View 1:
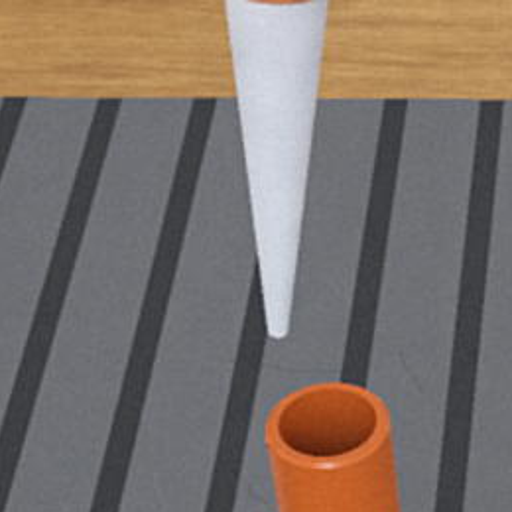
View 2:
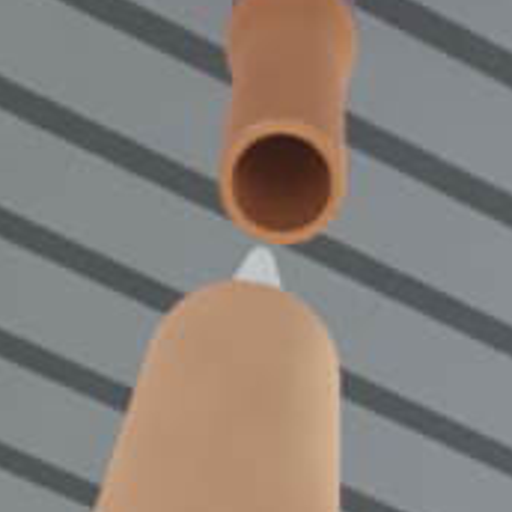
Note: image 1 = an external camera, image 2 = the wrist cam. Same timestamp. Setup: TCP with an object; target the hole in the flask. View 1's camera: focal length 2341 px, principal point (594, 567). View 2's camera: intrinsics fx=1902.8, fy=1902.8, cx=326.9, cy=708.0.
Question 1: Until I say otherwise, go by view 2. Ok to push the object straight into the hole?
Not yet. Tilt the object's back end 7 degrees further from the camera, pivoting on its tip. Move the object 1.4 mm to the right and 3.3 mm nearer to the camera. Then guide it straight in.
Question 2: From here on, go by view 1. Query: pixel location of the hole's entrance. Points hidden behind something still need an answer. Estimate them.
(327, 422)
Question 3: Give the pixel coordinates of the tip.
(278, 331)
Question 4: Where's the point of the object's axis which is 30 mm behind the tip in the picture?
(277, 65)
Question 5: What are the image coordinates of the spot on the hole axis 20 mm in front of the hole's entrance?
(305, 269)
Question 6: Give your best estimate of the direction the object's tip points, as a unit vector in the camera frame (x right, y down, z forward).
[-0.09, 0.72, 0.69]
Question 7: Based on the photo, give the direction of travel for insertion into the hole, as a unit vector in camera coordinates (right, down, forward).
[0.02, 0.68, 0.73]
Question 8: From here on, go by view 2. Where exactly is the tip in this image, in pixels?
(261, 256)
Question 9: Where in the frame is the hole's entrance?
(281, 183)
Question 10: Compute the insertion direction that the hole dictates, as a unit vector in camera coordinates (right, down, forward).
[0.00, -0.54, 0.84]
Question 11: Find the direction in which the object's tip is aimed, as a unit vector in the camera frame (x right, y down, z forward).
[0.00, -0.43, 0.90]
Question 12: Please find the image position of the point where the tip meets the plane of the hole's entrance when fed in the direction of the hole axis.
(265, 215)
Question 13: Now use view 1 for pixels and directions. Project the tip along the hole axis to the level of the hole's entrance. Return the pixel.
(292, 421)
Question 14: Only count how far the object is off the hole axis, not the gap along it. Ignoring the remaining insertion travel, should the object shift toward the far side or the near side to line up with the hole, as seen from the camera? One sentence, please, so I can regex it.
It should shift toward the near side.
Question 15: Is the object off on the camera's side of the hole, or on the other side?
the other side
